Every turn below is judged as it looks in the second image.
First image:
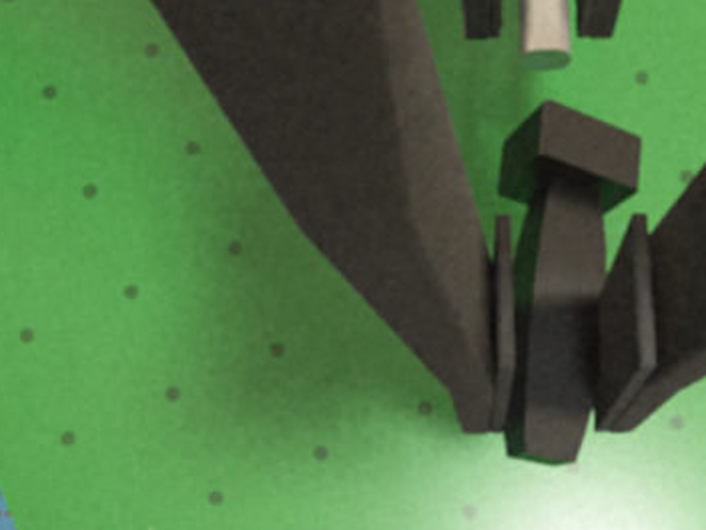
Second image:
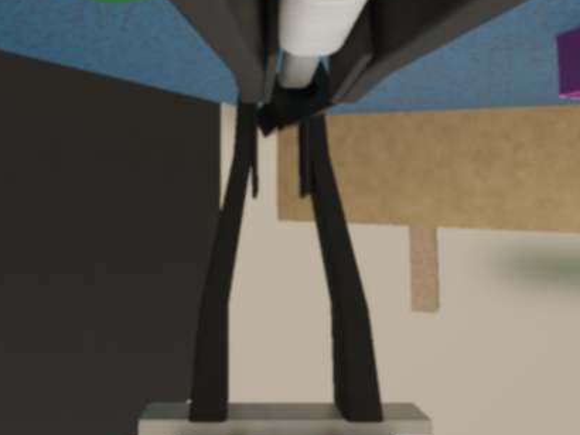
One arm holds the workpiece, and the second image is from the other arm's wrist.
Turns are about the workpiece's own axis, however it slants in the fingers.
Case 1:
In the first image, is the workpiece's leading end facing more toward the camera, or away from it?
Away

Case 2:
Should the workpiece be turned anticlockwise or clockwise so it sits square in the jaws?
Clockwise
